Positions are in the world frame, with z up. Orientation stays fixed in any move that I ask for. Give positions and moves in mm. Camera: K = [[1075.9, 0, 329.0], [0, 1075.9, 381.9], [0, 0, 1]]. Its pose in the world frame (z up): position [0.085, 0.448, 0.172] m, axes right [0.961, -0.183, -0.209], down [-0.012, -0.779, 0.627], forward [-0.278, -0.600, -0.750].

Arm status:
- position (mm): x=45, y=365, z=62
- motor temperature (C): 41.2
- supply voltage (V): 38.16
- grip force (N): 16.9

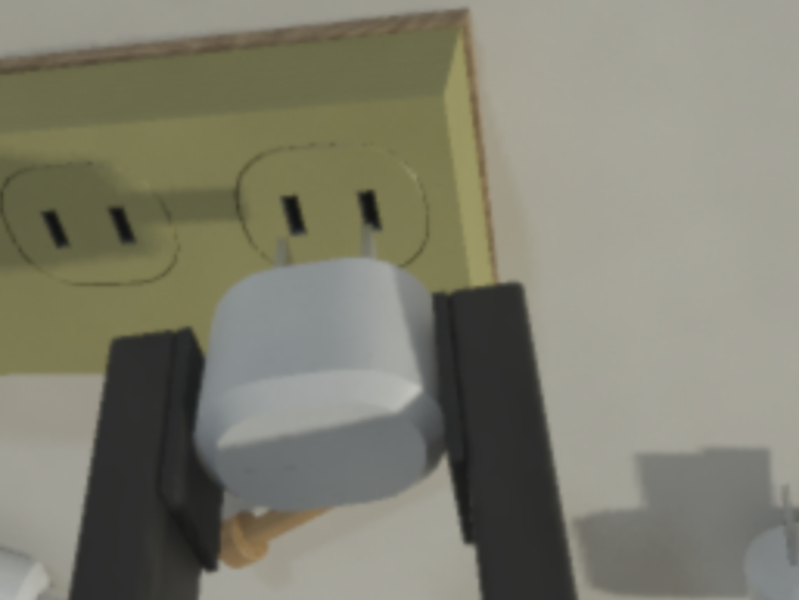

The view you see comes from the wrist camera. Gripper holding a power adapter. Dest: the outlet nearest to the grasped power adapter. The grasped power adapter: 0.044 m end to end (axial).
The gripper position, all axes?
x=45, y=365, z=62
